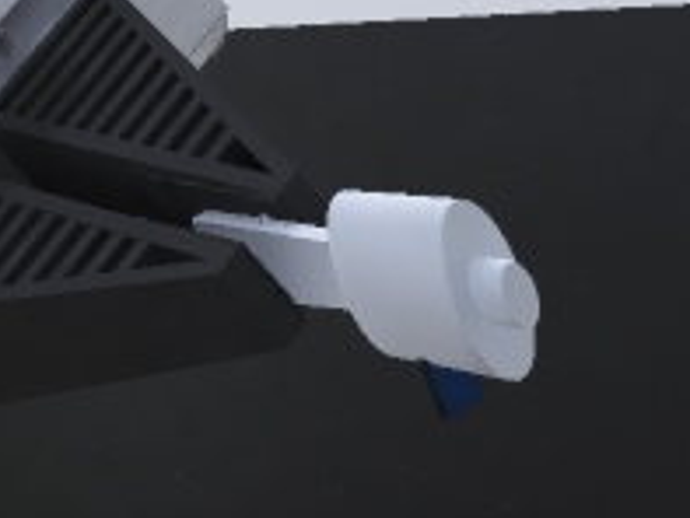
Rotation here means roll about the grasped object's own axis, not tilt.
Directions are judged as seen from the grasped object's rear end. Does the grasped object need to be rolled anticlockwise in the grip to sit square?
no
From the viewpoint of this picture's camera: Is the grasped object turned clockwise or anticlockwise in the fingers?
clockwise
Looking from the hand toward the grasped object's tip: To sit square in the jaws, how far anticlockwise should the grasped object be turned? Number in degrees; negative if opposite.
-23
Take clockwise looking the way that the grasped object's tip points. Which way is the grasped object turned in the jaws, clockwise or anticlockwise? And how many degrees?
23° anticlockwise
